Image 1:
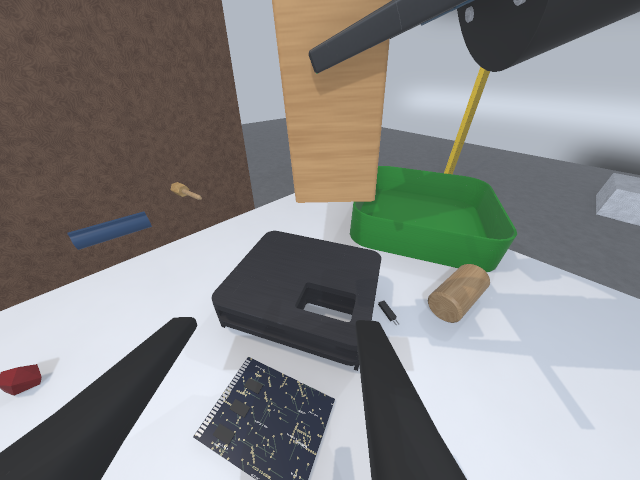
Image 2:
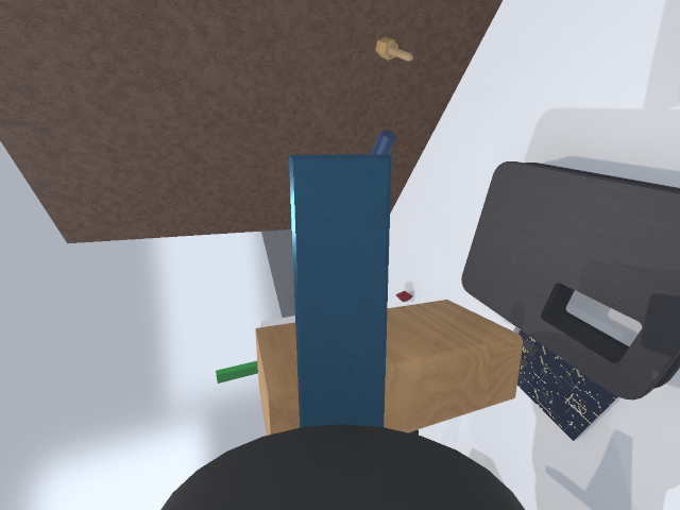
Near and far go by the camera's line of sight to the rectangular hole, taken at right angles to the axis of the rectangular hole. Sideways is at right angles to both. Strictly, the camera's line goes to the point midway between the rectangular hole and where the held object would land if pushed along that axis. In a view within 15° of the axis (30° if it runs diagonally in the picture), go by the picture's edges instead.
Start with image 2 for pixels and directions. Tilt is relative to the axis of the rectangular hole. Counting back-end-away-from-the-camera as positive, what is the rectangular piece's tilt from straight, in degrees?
3 degrees
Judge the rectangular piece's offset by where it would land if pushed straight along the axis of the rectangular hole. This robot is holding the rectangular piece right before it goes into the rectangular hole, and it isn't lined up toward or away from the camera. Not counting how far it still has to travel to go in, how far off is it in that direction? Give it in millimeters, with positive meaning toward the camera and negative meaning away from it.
+5.4 mm
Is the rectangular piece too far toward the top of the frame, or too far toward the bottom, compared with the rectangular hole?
Too far toward the top
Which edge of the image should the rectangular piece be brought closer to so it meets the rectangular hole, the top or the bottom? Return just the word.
bottom
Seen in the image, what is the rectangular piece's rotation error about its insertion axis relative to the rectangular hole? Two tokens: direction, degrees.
anticlockwise 15
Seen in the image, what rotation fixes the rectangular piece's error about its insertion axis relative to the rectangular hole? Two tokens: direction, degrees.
clockwise 15
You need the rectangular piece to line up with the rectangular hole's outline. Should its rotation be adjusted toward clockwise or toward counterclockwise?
It should be adjusted toward clockwise.
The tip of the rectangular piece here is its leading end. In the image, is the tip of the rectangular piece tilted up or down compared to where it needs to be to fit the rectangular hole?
down
